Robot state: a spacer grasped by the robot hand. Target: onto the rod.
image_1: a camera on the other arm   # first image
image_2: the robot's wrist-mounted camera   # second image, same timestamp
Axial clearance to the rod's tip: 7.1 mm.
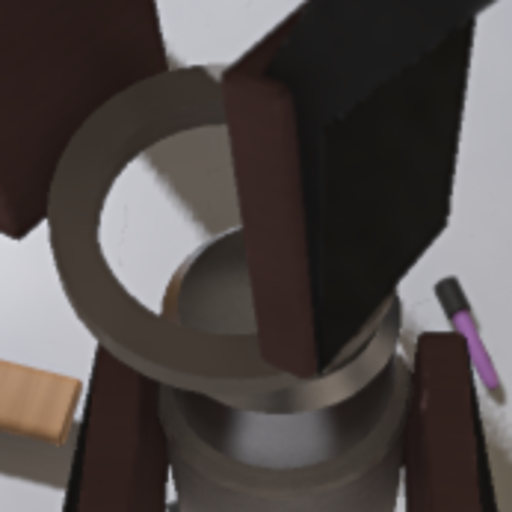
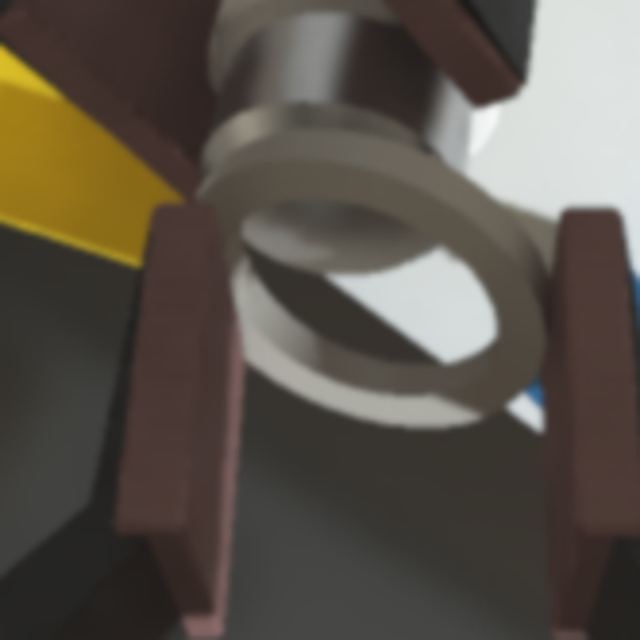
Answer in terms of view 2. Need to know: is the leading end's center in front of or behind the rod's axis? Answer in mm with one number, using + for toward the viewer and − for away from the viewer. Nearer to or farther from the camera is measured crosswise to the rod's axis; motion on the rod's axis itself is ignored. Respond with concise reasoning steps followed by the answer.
View 2: leading end at [373, 272], rod at [328, 209]
View 1: leading end at [231, 234], rod at [280, 299]
Let g be the gap along the axis, d the offset away from view 2's camera, and s the offset to the right in view 2
s ≈ 5.2 mm
In view 2 it looks 4.8 mm out along the axis: 0.79 g + 0.61 d - 0.01 s = 4.8
In view 1 it looks -4.6 mm across the axis (right is positive): 0.71 d - 0.7 s = -4.6
Solving: g = 7.2 mm, d = -1.4 mm
=> 1.4
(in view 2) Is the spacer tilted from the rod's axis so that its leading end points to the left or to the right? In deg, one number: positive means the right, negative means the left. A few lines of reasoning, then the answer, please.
Leading end at [373, 272]
10 mm back along its center line: [337, 353]
If it were straight, that would be at [357, 363]
The difference has a component of 21.7 px to the left
At about 11.47 px/mm, that's 21.7 / 11.47 = 1.9 mm
Its rear end leans asin(1.9 / 10) = 11° that way, so its leading end points to the right
=> 11
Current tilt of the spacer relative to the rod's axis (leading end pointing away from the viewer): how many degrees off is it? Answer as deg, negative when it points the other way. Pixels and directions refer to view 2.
4
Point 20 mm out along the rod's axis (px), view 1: [275, 159]
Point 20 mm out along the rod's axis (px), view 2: [291, 387]
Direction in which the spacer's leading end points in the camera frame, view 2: [0.28, -0.73, 0.62]
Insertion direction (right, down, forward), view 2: [0.11, -0.82, 0.56]
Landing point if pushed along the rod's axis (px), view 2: [384, 211]
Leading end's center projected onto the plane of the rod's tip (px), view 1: [235, 279]
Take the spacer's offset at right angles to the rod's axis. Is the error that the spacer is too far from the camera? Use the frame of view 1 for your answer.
Yes
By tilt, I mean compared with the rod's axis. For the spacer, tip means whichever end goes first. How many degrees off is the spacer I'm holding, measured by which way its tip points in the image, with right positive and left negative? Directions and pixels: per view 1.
-4°
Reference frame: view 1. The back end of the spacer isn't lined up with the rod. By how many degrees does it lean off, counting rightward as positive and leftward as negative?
+4°
